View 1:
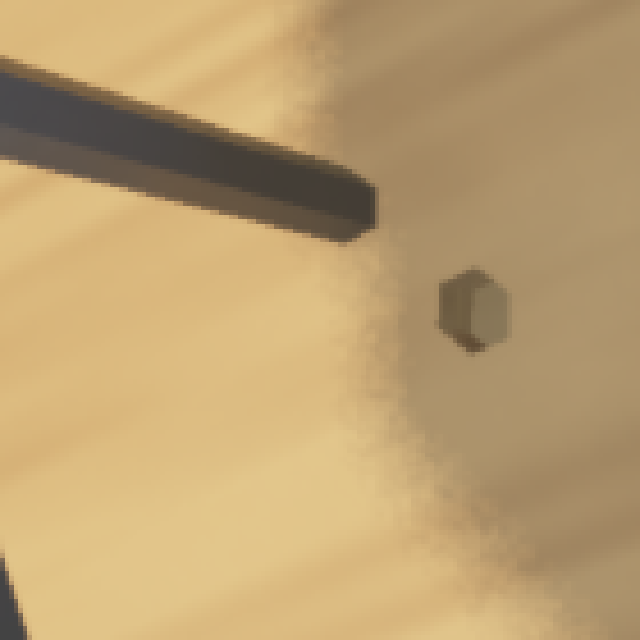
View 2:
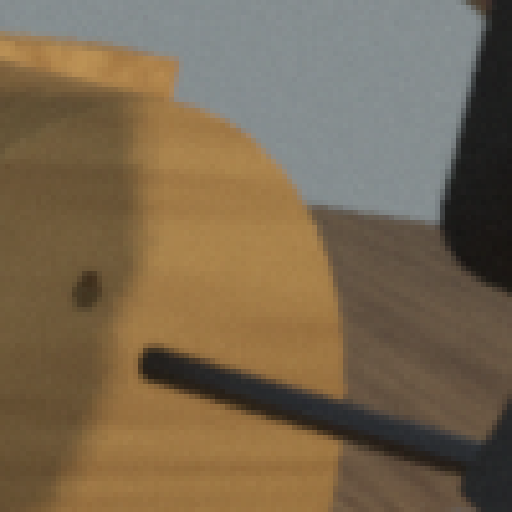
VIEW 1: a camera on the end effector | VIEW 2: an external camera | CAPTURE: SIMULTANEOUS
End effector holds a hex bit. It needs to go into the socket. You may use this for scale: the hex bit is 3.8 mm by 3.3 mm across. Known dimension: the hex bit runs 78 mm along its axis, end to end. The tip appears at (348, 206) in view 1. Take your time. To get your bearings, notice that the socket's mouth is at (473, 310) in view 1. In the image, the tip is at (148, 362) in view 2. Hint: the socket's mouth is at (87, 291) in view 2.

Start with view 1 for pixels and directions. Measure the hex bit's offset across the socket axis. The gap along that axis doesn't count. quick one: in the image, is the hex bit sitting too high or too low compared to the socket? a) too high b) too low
a
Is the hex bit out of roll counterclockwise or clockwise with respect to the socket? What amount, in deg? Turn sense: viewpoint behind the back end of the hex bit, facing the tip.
counterclockwise, 3°
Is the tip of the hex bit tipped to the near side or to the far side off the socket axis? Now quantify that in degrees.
0°
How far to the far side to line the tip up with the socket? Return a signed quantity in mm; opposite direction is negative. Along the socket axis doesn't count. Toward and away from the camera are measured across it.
-3.8
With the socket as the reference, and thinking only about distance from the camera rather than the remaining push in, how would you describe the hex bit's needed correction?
Closer to the camera
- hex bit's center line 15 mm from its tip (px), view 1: (203, 164)
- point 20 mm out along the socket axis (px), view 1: (301, 273)
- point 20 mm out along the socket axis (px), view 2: (239, 335)
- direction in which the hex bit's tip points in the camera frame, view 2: [-0.78, -0.11, 0.62]
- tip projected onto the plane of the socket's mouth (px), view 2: (84, 343)
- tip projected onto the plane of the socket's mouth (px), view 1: (416, 225)
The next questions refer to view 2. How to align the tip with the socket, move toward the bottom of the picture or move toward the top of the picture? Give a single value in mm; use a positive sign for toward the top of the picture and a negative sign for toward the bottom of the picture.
4.9
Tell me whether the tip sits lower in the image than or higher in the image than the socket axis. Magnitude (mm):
lower, 4.9 mm
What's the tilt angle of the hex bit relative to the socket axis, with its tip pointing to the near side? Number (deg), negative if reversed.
0
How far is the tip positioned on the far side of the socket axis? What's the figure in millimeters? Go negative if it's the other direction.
1.8
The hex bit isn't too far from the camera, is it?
Yes, it is.
